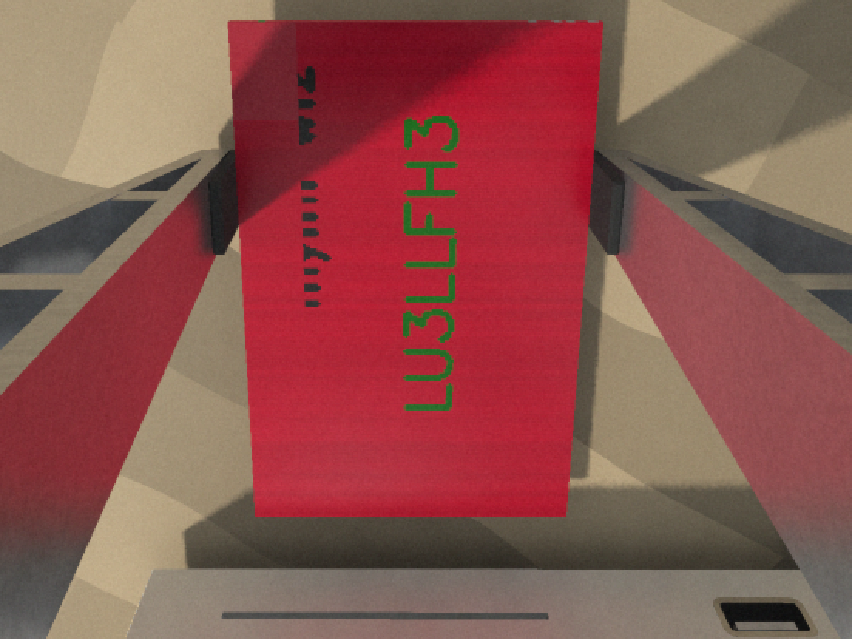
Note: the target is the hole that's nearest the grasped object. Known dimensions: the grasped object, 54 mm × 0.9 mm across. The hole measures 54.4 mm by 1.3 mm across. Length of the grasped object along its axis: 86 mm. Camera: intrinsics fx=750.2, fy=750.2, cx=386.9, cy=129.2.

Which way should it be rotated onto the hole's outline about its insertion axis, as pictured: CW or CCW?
CW

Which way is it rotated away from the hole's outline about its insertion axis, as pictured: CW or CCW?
CCW

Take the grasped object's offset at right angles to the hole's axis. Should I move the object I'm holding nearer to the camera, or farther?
I should move it nearer.

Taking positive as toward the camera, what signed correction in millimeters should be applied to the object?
+8.8 mm

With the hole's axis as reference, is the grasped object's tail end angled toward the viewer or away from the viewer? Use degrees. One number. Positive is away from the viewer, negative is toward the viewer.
0

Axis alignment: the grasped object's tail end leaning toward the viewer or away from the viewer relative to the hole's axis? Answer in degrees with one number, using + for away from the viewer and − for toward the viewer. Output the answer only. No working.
0

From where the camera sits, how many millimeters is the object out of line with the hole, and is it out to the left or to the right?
5.0 mm, to the right

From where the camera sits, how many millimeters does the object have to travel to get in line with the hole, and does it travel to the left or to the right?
5.0 mm, to the left

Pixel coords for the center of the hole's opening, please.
[384, 615]

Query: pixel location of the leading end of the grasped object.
[410, 516]

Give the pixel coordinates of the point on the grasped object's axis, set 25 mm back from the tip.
[411, 390]

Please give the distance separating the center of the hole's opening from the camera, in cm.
14.9 cm

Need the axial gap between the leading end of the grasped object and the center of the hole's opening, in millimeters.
11.7

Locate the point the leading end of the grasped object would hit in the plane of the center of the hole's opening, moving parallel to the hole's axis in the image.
[411, 571]

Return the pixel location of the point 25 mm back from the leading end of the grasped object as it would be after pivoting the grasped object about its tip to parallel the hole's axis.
[408, 390]

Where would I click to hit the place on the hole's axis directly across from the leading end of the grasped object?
[382, 558]
